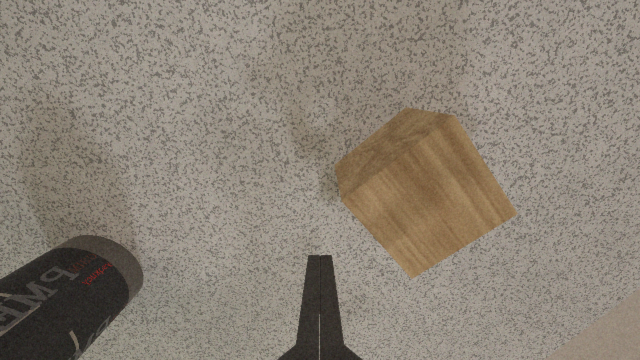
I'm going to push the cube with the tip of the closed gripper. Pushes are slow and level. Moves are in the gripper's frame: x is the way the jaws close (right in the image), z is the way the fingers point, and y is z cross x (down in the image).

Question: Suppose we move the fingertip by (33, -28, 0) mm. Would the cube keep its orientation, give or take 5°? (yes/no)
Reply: yes

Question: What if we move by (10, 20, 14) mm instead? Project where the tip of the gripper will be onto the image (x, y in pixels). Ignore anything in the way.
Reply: (335, 275)

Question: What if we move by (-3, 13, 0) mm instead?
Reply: (313, 283)

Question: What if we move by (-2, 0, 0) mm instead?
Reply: (316, 264)

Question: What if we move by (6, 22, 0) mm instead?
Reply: (329, 296)

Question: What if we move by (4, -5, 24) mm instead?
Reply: (325, 232)
